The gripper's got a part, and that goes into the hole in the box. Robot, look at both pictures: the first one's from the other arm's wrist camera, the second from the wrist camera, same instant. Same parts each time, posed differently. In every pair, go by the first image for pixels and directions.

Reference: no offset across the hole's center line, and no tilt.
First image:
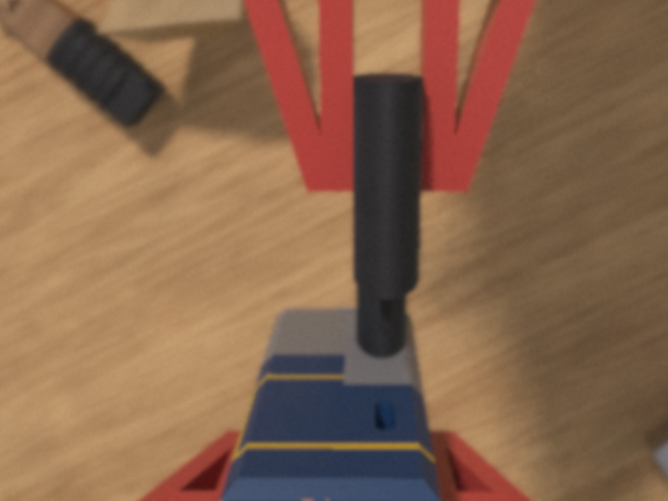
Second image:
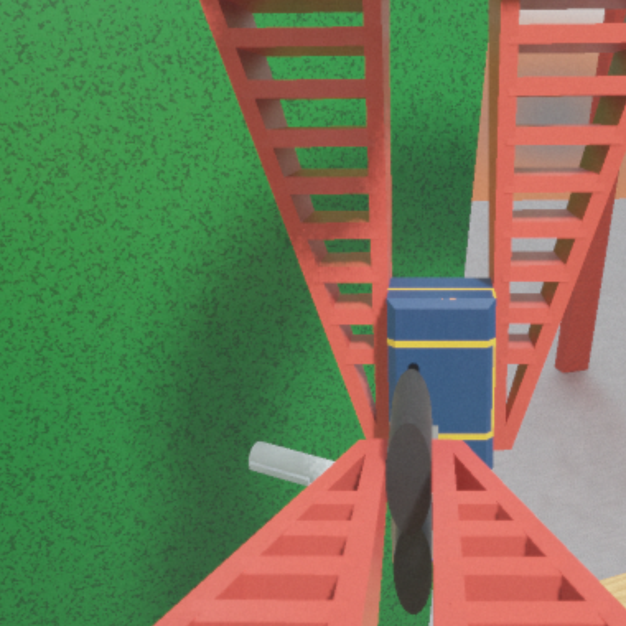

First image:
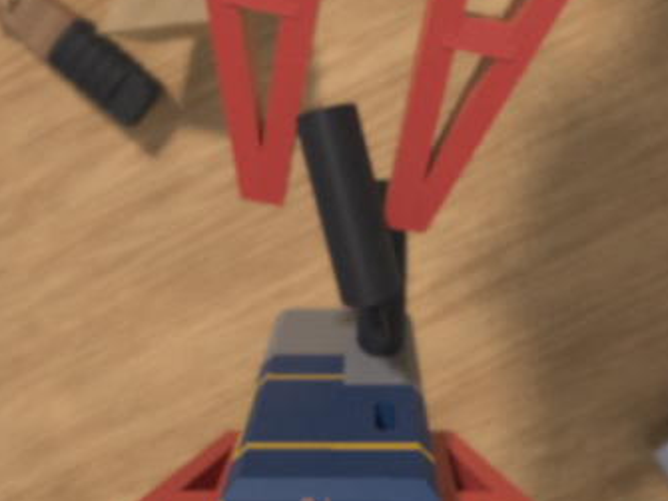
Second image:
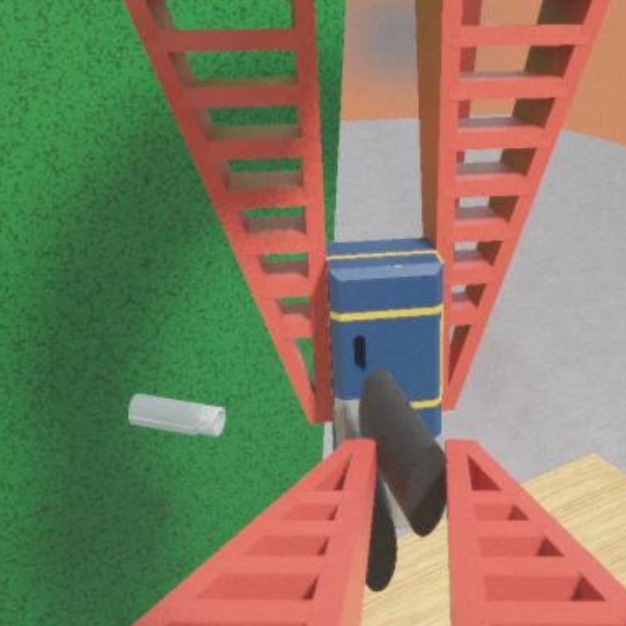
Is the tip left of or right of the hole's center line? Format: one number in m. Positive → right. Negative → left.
0.000
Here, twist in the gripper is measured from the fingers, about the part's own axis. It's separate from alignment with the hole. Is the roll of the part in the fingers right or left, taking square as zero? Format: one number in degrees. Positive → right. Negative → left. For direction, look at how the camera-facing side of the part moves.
-3
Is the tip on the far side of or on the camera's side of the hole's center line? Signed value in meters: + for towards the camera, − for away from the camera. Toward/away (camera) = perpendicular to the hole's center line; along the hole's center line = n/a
-0.004
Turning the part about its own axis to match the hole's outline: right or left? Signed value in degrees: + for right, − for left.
0
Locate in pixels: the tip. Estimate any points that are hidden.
[383, 340]

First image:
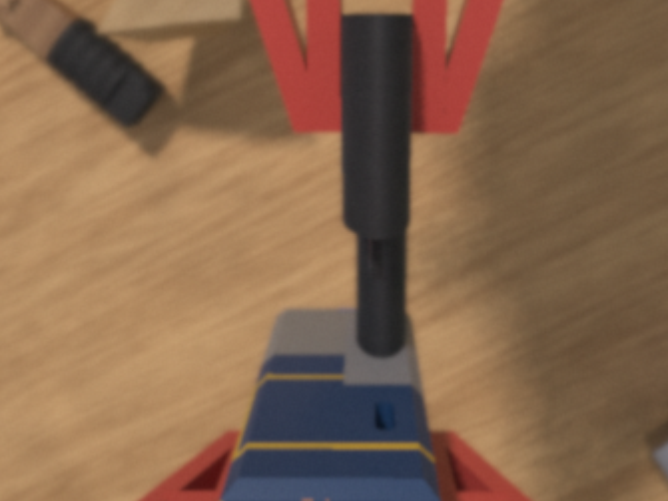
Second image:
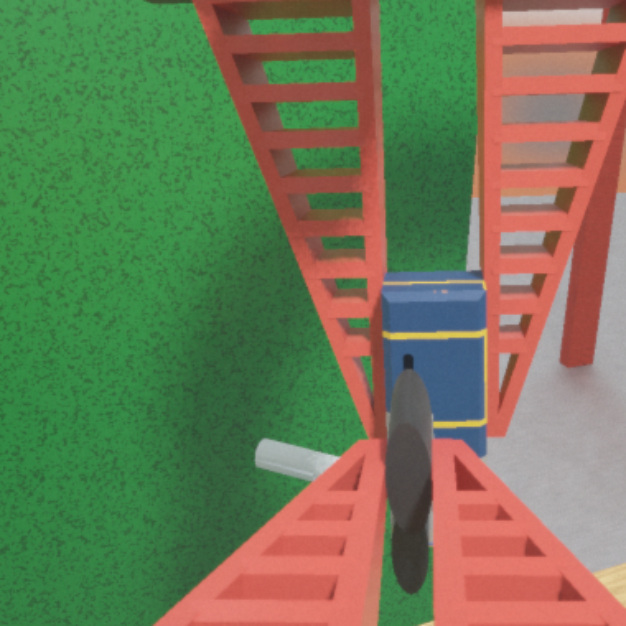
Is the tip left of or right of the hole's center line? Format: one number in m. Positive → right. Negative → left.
-0.001
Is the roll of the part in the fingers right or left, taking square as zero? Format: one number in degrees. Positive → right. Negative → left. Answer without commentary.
3
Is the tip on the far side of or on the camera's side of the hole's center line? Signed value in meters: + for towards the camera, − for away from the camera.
0.001
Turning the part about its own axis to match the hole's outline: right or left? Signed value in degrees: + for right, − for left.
-2
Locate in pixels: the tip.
[375, 271]

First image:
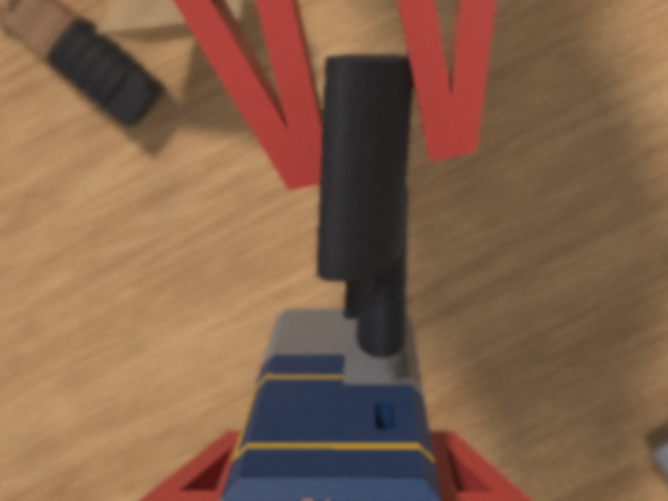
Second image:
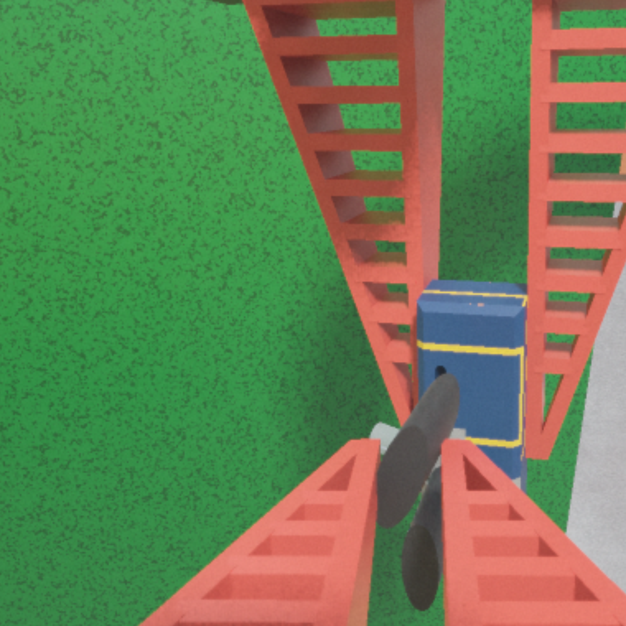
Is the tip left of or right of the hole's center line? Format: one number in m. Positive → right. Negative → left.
-0.003
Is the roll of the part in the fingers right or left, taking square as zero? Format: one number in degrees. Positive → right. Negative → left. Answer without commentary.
-18
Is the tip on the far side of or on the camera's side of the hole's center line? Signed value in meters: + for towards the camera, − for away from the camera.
0.001
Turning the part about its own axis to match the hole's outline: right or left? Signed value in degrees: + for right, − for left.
18
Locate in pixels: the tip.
[358, 310]
